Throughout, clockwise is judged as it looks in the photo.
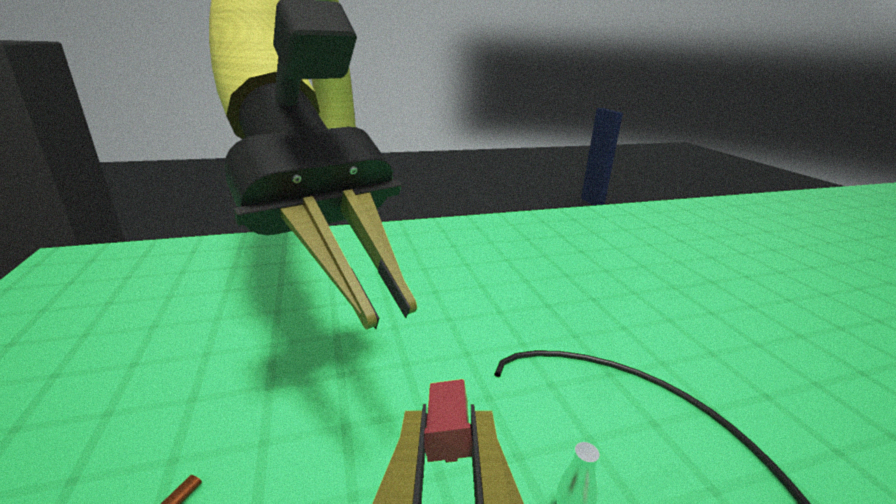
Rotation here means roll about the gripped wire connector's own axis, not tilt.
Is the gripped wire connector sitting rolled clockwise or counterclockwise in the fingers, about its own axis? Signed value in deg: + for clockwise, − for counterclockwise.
-9
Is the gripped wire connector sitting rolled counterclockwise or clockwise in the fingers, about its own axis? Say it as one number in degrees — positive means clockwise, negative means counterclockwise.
-9
